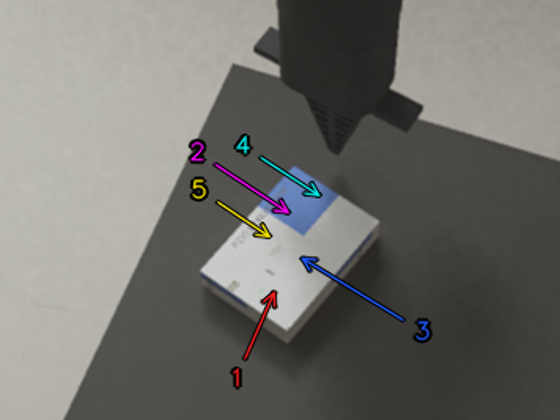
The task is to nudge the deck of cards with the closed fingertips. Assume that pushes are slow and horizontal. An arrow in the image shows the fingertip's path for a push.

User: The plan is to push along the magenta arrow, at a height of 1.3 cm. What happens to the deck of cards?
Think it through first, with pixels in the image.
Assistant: The push goes from (215, 164) to (287, 212).
In the image, it goes mostly right.
The center of mass is at (290, 253).
The push's line passes above the center of mass.
Pushing right, above the center of mass, turns it clockwise.
Answer: It slides, and turns clockwise by about 15° (seen from above).
